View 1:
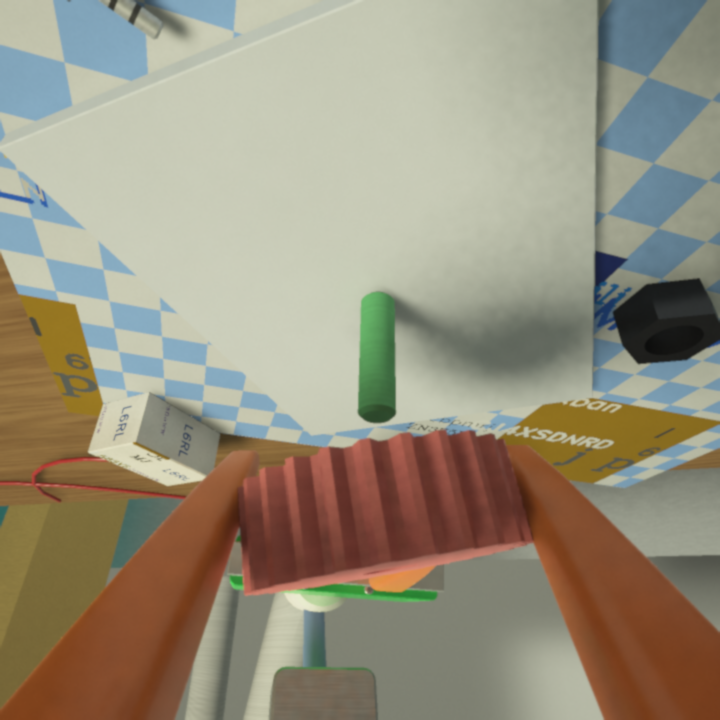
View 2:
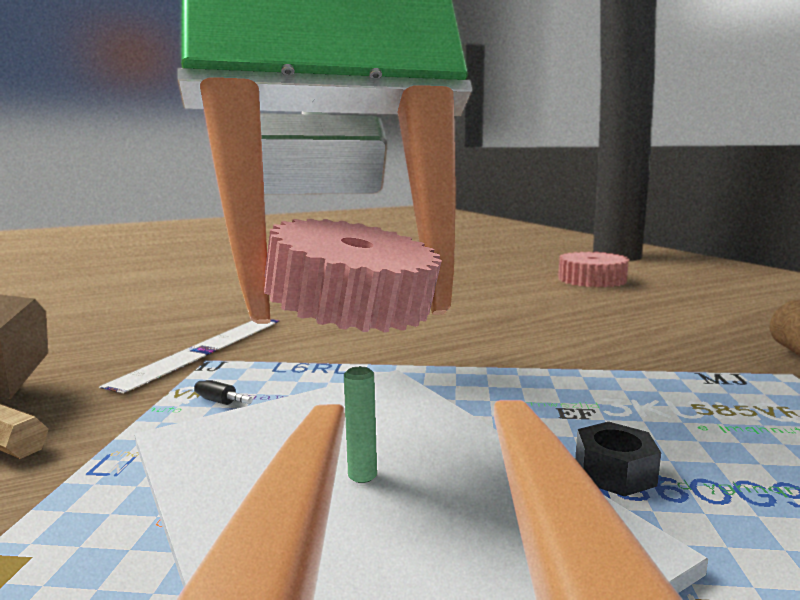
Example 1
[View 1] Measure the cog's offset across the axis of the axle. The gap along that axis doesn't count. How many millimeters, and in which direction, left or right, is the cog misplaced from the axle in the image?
0.7 mm, left
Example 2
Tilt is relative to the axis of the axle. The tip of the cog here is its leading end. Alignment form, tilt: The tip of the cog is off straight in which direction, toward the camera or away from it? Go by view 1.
The tip is off straight by 7° toward the camera.
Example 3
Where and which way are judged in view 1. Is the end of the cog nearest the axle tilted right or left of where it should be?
left
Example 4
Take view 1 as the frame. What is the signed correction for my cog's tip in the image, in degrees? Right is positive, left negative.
11°
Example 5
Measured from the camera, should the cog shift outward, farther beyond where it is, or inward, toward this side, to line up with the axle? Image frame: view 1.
Outward
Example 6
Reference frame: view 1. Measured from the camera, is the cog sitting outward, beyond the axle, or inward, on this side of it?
Inward
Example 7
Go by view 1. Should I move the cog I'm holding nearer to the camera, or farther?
I should move it farther.
